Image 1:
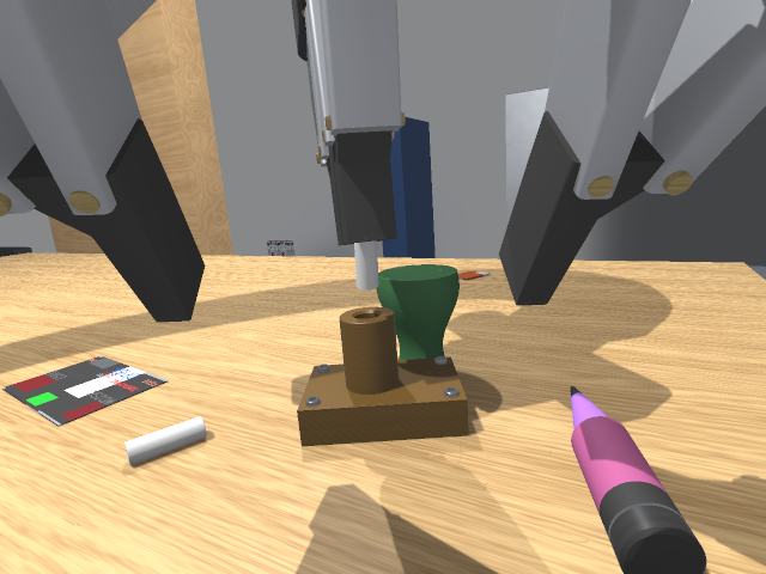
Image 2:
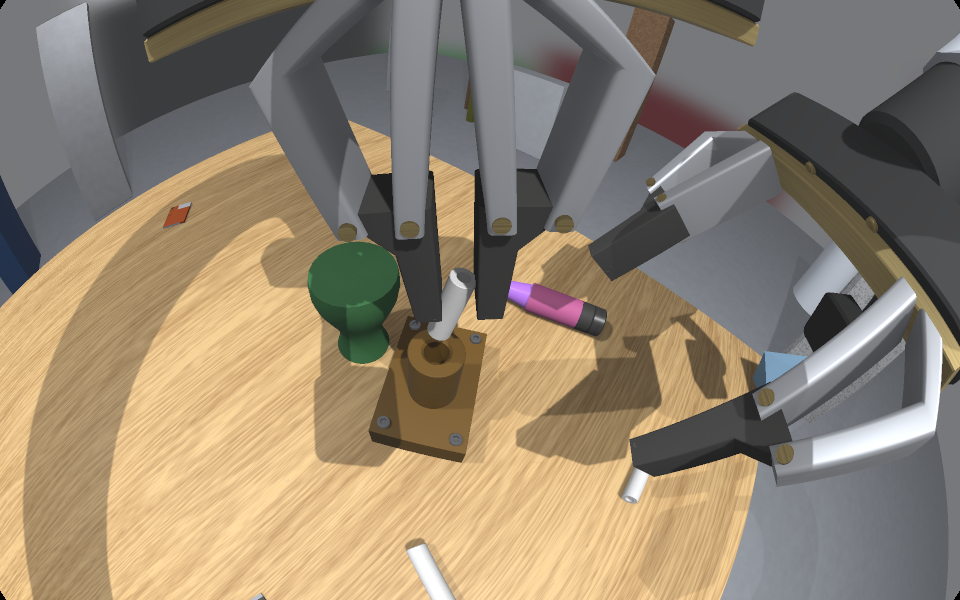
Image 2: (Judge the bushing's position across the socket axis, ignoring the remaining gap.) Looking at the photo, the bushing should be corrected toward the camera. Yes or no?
Yes

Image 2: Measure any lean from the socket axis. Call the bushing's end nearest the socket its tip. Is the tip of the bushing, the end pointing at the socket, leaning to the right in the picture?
No
